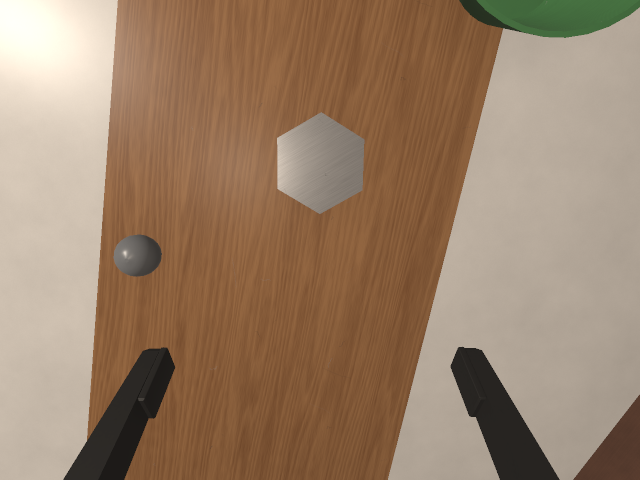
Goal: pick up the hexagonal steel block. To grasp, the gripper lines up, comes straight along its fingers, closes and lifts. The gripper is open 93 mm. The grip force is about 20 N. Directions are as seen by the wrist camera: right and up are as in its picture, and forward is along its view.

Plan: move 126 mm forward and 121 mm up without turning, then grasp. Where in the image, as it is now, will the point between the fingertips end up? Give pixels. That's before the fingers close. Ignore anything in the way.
(317, 125)

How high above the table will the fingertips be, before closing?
30 mm

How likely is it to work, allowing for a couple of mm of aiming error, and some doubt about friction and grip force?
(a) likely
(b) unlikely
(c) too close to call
b
